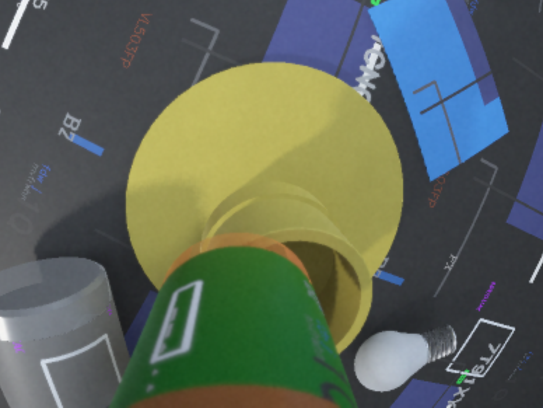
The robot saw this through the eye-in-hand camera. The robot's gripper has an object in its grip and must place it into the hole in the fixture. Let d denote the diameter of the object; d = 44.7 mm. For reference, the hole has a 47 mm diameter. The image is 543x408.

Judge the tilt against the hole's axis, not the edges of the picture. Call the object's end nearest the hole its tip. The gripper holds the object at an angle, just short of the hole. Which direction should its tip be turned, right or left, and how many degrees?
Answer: Left, 2 degrees
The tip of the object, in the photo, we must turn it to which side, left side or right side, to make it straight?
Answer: left
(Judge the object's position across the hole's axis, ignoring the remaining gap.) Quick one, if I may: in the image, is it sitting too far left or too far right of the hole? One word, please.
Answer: left
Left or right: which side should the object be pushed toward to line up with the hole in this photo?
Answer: right
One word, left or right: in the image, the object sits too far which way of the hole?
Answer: left
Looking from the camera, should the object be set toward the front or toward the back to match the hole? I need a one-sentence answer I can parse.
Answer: It should be set toward the back.
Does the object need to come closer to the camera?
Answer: No.
